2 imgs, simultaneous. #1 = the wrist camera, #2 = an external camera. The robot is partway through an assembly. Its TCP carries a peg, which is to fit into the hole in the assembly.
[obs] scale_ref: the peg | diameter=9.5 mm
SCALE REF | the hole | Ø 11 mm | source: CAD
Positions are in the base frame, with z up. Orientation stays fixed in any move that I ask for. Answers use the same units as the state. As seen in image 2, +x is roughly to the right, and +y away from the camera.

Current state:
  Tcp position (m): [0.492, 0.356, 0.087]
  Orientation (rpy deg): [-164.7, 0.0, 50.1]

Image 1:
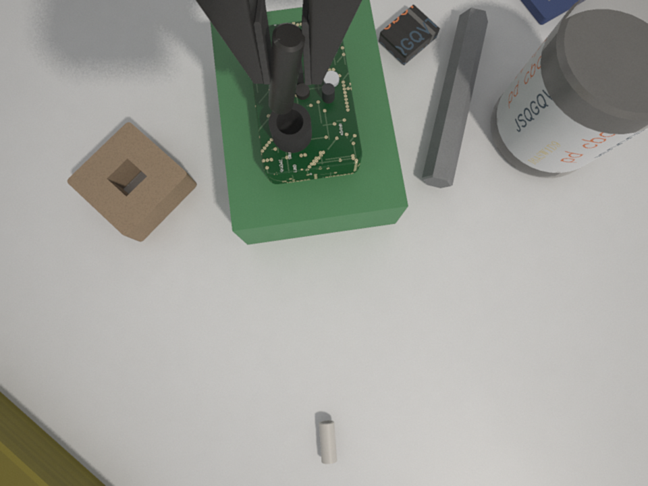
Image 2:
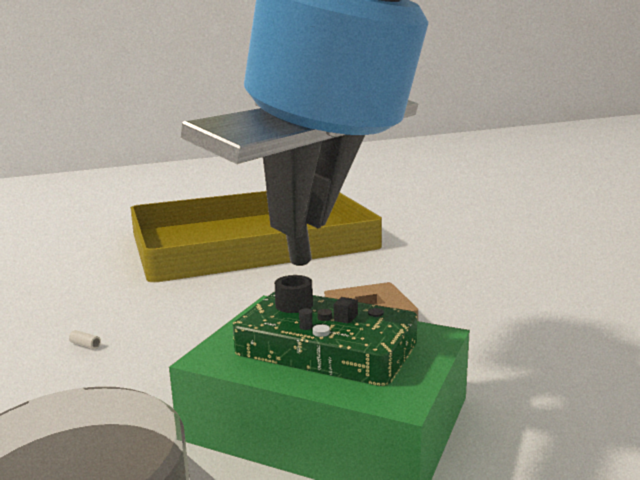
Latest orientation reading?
[-164.7, 0.0, 50.1]
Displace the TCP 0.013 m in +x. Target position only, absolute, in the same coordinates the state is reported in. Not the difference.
[0.505, 0.356, 0.087]
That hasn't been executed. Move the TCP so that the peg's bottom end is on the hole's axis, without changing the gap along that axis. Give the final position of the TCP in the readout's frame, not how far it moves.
[0.488, 0.356, 0.087]
